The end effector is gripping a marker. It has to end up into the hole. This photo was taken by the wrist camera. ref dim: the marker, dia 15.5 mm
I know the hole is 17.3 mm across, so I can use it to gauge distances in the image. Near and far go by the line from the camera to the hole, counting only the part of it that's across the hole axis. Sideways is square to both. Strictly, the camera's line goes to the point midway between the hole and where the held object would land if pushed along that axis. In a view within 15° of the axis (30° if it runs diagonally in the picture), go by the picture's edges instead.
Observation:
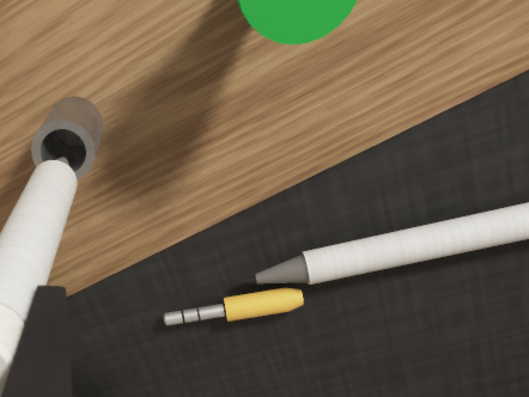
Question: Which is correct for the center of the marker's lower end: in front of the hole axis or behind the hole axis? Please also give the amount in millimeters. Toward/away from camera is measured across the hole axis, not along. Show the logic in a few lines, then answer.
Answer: Leading end at (64, 157), hole at (63, 152)
Gap along the axis ≈ 0.2 mm
Pushed straight in, it lands at (64, 157)
Its miss has a component of 4.5 px away from the viewer
Scale that way ≈ 2.58 px/mm
Offset = 4.5 / 2.58 = 1.7 mm
Final answer: Behind, 1.7 mm
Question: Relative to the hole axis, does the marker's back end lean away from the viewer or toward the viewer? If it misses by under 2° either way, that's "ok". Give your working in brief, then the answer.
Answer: If it were straight, the marker would be seen about 18° from end-on
It's seen about 17° from end-on
Its back end leans 18 - 17 = 1° toward the viewer, so its leading end points away from the viewer
Final answer: ok
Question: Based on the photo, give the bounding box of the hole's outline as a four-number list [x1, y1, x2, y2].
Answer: [40, 129, 85, 174]
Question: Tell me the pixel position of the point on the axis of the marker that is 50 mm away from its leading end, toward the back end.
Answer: (45, 202)
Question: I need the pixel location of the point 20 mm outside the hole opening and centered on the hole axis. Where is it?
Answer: (56, 167)
